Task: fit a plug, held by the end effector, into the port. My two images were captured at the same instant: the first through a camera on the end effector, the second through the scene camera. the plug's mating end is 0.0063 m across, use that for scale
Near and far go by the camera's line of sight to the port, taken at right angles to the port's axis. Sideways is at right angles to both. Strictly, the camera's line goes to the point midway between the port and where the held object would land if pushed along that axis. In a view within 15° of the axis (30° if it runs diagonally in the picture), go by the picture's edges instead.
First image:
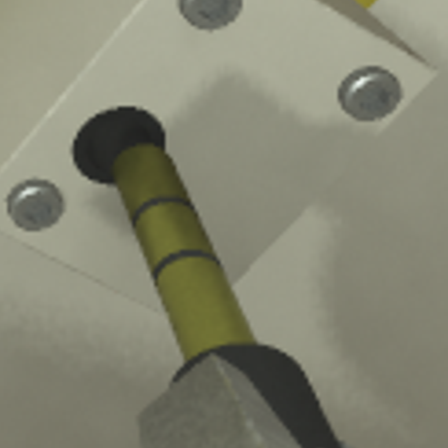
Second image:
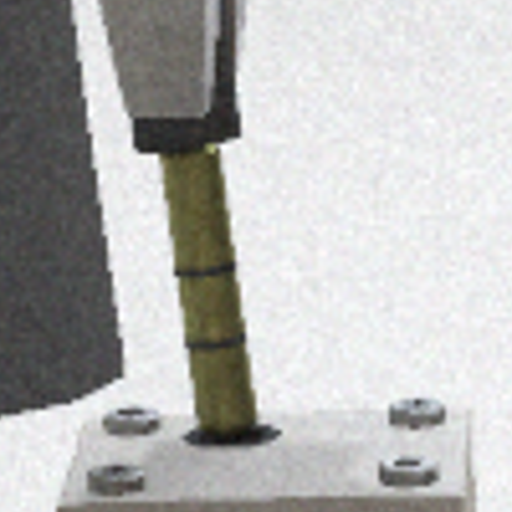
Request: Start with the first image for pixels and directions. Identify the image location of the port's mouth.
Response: (118, 146)
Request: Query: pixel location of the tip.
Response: (140, 163)
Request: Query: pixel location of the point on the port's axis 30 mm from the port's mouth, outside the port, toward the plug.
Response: (249, 355)
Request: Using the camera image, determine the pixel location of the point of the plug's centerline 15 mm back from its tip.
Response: (182, 263)
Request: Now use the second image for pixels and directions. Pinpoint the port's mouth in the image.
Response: (231, 435)
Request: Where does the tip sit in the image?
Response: (228, 430)
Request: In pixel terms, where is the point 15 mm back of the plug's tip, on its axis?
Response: (208, 286)
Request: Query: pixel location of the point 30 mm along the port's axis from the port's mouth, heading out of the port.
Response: (218, 150)
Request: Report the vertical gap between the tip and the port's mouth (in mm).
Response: 1.3
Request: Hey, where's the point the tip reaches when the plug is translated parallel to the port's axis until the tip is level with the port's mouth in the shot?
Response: (229, 442)
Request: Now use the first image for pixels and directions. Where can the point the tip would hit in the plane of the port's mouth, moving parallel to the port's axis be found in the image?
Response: (135, 156)
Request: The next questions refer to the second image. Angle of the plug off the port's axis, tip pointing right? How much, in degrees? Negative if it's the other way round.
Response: 5
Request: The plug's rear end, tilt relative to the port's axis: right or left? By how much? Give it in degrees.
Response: 5 deg left
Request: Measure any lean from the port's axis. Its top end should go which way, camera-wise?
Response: Toward the camera.
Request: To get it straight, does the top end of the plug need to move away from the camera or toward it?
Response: Toward
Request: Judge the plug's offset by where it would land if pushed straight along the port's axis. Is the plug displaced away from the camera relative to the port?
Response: No
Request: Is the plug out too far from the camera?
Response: No
